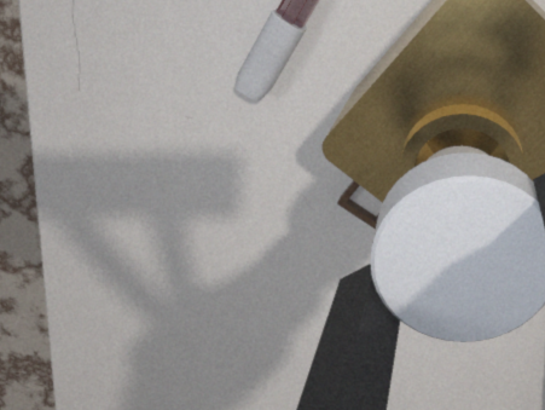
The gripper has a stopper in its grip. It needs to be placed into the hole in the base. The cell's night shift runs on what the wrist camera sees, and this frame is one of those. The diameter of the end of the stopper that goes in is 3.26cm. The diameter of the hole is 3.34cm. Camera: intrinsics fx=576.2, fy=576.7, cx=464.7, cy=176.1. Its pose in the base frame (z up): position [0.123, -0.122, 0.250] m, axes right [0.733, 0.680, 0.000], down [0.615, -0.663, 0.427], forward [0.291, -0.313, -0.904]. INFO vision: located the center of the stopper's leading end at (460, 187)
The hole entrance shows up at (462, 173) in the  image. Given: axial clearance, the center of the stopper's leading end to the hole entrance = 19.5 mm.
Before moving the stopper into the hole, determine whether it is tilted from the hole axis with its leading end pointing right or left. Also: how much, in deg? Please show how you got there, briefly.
Leading end at (460, 187)
30 mm back along its center line: (464, 234)
If it were straight, that would be at (459, 238)
The difference has a component of 5.0 px right
At about 3.81 px/mm, that's 5.0 / 3.81 = 1.3 mm
Its tail end leans asin(1.3 / 30) = 2° that way, so its leading end points left
So: left, 2°
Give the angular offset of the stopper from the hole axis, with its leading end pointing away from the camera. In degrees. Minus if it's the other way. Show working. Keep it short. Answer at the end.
Leading end at (460, 187)
30 mm back along its center line: (464, 234)
If it were straight, that would be at (459, 238)
The difference has a component of 4.3 px towards the camera
At about 3.28 px/mm, that's 4.3 / 3.28 = 1.3 mm
Its tail end leans asin(1.3 / 30) = 2° that way, so its leading end points away from the camera
So: 2
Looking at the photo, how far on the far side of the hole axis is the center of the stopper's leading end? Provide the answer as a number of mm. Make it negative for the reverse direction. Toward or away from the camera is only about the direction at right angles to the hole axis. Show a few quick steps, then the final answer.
Leading end at (460, 187), hole at (462, 173)
Gap along the axis ≈ 19.5 mm
Pushed straight in, it lands at (460, 162)
Its miss has a component of 11.6 px towards the camera
Scale that way ≈ 2.66 px/mm
Offset = 11.6 / 2.66 = 4.4 mm
So: -4.4
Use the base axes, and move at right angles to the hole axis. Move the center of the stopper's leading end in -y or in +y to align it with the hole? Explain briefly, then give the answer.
Move right ≈ 0.7 mm, along [0.74, 0.67, 0.00]
Move away from the camera ≈ 4.4 mm, along [0.67, -0.74, 0.00]
y: 0.7 × 0.67 + 4.4 × -0.74 = -2.8 mm
So: -y
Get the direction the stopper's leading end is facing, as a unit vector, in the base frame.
[0.00, -0.06, -1.00]
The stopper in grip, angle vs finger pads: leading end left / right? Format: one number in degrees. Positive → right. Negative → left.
-3
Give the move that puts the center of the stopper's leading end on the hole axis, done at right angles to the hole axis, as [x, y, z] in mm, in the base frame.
[3.4, -2.8, 0.0]
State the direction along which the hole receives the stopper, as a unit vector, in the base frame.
[0.00, 0.00, -1.00]
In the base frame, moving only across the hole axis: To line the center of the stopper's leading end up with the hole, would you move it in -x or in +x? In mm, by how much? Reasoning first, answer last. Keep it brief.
Move right ≈ 0.7 mm, along [0.74, 0.67, 0.00]
Move away from the camera ≈ 4.4 mm, along [0.67, -0.74, 0.00]
x: 0.7 × 0.74 + 4.4 × 0.67 = 3.5 mm
So: +x, 3.5 mm
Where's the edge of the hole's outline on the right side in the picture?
(510, 174)
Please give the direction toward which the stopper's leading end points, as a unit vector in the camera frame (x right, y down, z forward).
[-0.04, -0.39, 0.92]
